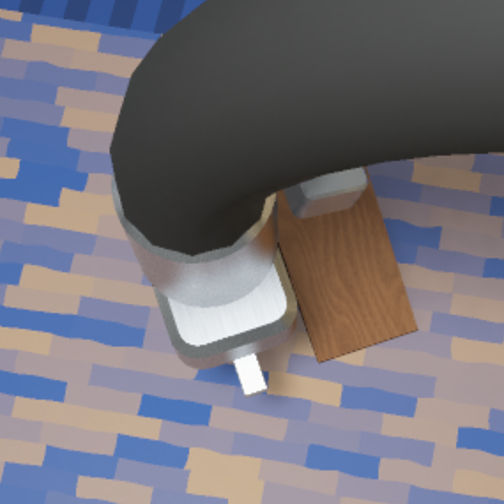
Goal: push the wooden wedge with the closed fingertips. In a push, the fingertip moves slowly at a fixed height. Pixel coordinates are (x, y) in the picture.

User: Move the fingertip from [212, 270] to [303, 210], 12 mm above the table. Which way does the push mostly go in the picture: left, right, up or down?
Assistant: right

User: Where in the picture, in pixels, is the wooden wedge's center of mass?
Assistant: [333, 245]

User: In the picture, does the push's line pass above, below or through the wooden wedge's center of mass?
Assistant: Above it

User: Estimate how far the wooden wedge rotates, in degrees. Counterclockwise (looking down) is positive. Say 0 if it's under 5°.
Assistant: -22
